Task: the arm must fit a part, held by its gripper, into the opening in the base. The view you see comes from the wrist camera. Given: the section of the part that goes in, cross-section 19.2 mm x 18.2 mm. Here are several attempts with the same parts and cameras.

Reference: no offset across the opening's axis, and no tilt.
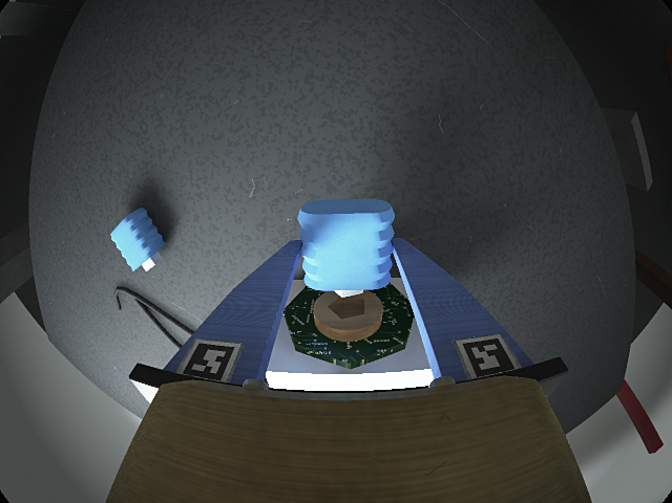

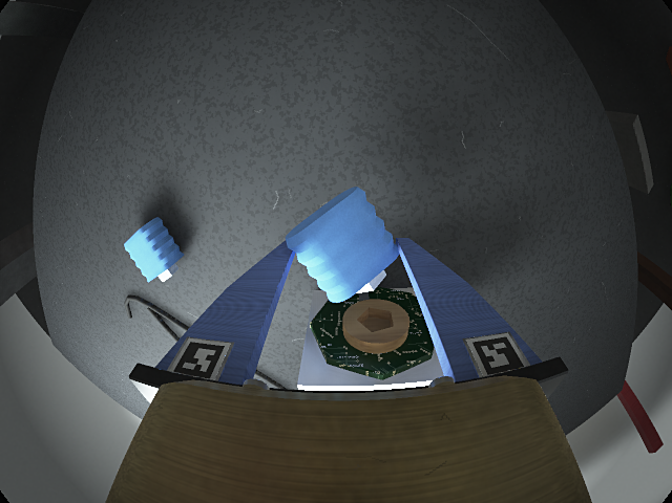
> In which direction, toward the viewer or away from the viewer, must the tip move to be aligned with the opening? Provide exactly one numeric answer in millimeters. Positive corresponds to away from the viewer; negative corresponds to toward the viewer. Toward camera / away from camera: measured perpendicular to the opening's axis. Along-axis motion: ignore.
+1
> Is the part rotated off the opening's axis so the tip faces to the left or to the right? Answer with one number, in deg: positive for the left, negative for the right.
-32
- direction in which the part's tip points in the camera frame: [0.56, 0.77, 0.30]
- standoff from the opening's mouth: 27 mm
